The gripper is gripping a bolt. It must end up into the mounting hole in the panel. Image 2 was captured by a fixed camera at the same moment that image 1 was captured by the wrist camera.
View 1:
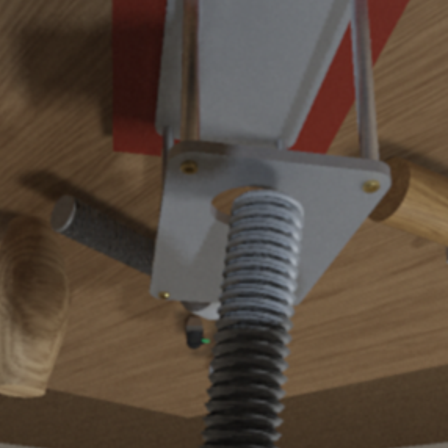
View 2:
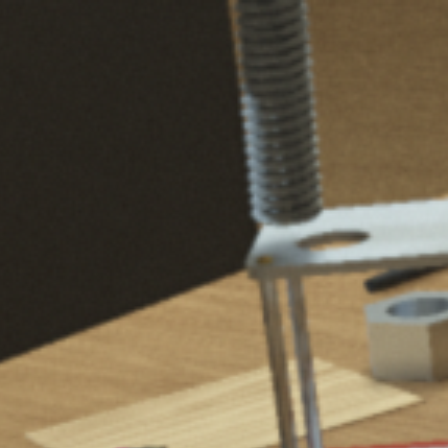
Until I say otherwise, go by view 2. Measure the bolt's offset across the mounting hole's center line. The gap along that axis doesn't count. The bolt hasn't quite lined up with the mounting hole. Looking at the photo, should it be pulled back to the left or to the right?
It should be pulled back to the right.
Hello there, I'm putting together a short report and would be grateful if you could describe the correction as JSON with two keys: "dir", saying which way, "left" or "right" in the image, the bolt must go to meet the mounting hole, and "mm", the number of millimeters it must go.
{"dir": "right", "mm": 11.5}
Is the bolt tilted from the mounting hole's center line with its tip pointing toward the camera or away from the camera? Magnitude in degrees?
Away, 7.1 deg
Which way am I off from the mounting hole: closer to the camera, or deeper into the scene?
Deeper into the scene.
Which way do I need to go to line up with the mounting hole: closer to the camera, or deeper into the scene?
Closer to the camera.
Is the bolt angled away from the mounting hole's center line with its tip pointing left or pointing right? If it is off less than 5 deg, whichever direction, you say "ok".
ok
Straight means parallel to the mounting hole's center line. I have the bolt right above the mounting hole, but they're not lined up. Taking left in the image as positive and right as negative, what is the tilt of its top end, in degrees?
-2.4°
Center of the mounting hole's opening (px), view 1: (245, 208)
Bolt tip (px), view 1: (268, 208)
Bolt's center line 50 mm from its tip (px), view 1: (246, 390)
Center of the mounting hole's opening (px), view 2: (333, 239)
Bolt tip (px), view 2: (288, 214)
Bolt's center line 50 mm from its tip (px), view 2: (272, 34)
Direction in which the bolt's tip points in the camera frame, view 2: [0.05, 0.84, 0.54]
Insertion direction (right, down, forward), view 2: [0.10, 0.90, 0.43]
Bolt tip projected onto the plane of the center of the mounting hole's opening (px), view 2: (291, 240)
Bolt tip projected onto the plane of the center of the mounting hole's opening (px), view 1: (267, 184)
